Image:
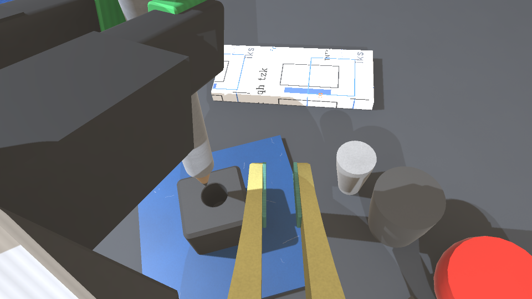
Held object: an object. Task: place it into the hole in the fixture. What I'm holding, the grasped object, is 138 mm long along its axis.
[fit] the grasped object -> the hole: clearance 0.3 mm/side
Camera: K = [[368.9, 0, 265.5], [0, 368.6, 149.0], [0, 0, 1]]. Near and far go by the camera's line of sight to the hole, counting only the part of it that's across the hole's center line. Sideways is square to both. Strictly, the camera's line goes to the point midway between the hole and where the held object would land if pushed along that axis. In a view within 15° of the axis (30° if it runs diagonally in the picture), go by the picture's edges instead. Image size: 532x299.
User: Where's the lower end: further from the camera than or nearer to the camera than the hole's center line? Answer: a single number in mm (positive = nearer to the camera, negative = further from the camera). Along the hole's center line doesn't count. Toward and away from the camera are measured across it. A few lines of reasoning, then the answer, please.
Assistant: Lower end at (205, 184), hole at (214, 194)
Gap along the axis ≈ 9.8 mm
Pushed straight in, it lands at (209, 192)
Its miss has a component of 3.9 px further from the camera
Scale that way ≈ 1.58 px/mm
Offset = 3.9 / 1.58 = 2.5 mm
=> -2.5
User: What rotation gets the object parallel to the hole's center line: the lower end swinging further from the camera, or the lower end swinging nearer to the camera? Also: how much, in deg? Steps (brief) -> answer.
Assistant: If it were straight, the object would be seen about 30° from end-on
It's seen about 26° from end-on
Its rear end leans 30 - 26 = 4° nearer to the camera, so its lower end points further from the camera
=> nearer, 4°
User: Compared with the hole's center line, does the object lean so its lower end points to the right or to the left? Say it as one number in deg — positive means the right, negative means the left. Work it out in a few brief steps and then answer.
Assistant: Lower end at (205, 184)
30 mm back along its center line: (197, 157)
If it were straight, that would be at (192, 155)
The difference has a component of 3.7 px to the right
At about 2.18 px/mm, that's 3.7 / 2.18 = 1.7 mm
Its rear end leans asin(1.7 / 30) = 3° that way, so its lower end points to the left
=> -3
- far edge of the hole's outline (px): (209, 184)
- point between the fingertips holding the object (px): (164, 23)
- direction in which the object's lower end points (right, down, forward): [-0.01, 0.50, 0.87]
